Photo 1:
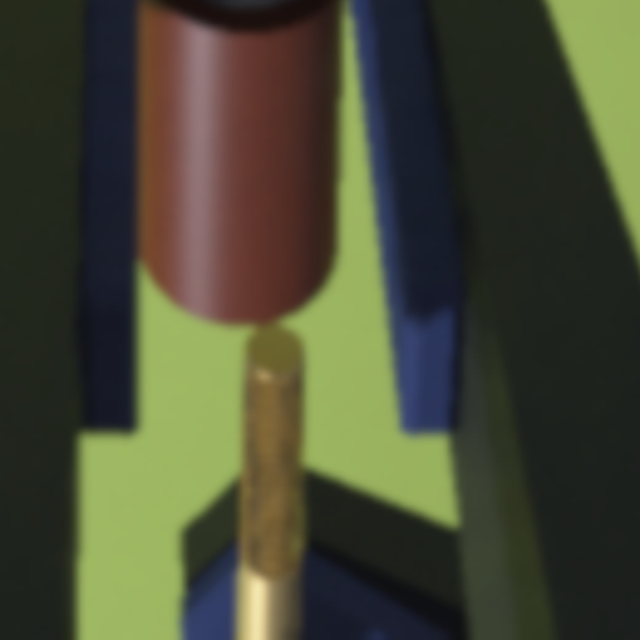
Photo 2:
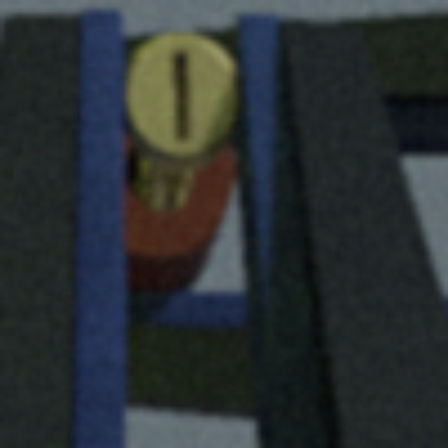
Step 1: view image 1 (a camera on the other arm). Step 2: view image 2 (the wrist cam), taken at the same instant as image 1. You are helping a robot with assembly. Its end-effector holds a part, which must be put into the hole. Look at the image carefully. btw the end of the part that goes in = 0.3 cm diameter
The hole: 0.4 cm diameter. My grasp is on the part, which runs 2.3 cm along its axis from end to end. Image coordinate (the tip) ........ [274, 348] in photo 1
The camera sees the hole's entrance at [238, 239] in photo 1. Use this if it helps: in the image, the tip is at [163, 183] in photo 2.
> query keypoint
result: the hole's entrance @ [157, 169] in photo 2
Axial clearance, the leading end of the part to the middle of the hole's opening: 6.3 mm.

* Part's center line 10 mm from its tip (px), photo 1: [271, 515]
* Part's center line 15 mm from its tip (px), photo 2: [174, 130]
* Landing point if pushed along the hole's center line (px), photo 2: [159, 202]
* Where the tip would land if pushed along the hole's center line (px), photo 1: [277, 240]

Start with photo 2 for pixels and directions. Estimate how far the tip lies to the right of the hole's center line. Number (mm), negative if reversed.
0.1

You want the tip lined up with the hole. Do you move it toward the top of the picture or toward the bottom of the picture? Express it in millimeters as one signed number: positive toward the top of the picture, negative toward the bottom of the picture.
1.8
